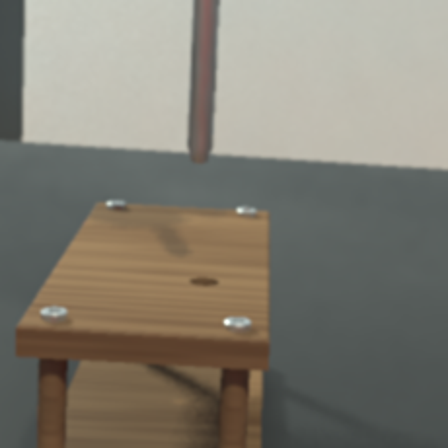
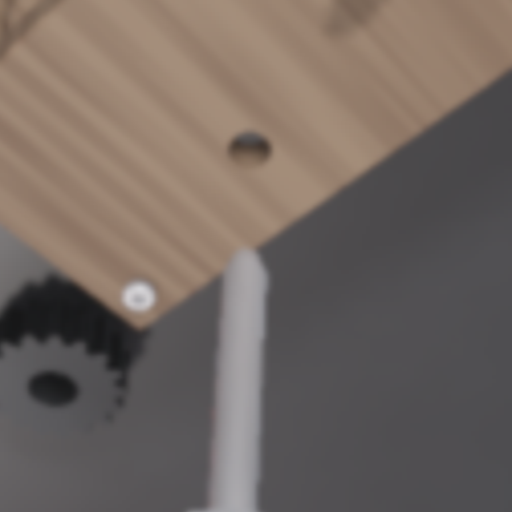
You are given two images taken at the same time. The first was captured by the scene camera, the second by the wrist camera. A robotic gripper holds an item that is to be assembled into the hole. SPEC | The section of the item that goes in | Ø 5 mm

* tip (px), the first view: (199,161)
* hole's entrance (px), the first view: (204,281)
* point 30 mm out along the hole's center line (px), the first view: (211,127)
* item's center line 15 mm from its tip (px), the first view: (202,83)
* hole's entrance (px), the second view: (249,150)
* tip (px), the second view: (245,258)
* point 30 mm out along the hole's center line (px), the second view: (247,313)
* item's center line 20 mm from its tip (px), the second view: (238,385)
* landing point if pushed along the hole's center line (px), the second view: (247,134)
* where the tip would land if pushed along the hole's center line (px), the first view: (194,279)

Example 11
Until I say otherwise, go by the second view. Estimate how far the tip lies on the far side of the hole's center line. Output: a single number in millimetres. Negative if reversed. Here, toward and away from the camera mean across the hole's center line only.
-2.3

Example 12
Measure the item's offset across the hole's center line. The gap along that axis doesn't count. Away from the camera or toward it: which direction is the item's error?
Toward the camera.

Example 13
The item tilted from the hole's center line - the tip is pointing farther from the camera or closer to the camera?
closer

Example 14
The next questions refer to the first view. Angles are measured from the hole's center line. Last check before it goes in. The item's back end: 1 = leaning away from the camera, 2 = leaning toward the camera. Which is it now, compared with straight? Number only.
2
